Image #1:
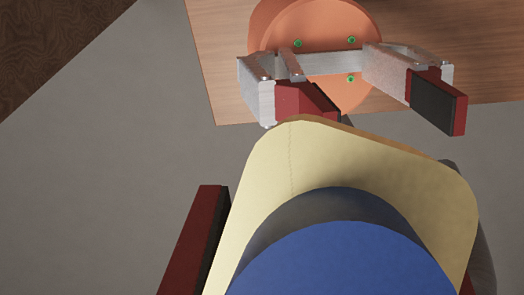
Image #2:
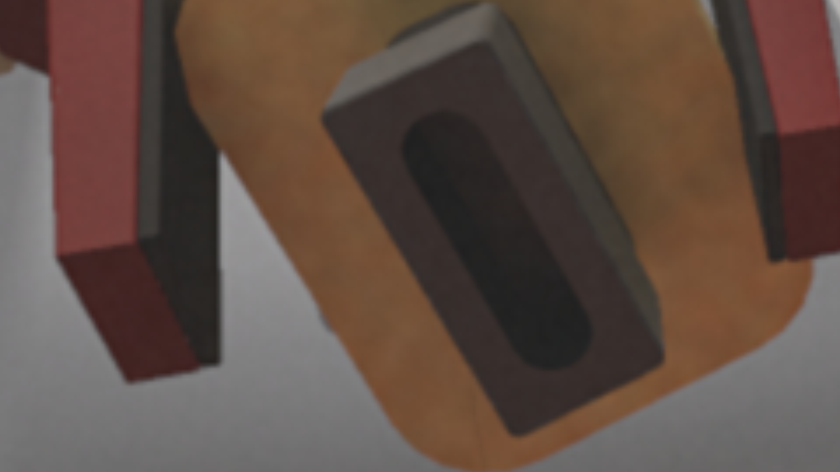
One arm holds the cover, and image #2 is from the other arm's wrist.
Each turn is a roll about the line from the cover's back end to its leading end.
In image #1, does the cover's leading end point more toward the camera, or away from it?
away
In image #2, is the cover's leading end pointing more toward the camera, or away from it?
toward
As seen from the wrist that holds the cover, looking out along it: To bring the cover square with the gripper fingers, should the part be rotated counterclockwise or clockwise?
counterclockwise
